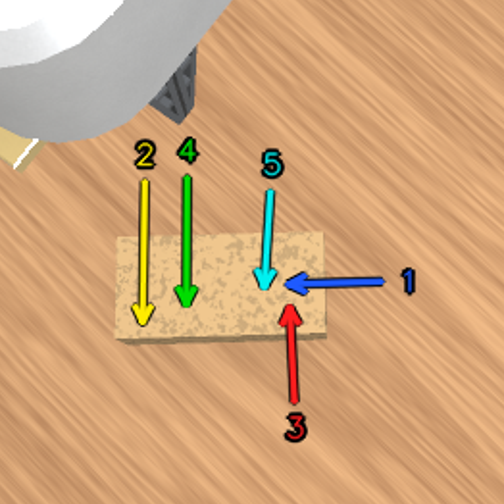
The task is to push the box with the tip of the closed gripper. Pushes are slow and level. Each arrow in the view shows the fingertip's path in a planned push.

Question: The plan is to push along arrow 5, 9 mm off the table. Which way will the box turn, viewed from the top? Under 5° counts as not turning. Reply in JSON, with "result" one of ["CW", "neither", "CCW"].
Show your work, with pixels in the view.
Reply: The push goes from (270, 192) to (264, 286).
In the view, it goes mostly down.
The center of mass is at (224, 289).
The push's line passes right of the center of mass.
Pushing down, right of the center of mass, turns it clockwise.
Answer: {"result": "CW"}
